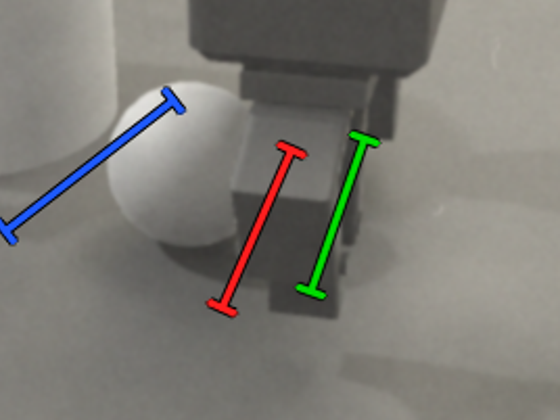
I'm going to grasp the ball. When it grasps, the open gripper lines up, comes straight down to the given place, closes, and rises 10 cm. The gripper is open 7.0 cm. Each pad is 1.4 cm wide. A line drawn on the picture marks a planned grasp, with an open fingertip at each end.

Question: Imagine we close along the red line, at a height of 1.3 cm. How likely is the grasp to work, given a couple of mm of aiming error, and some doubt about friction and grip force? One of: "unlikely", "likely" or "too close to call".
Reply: unlikely
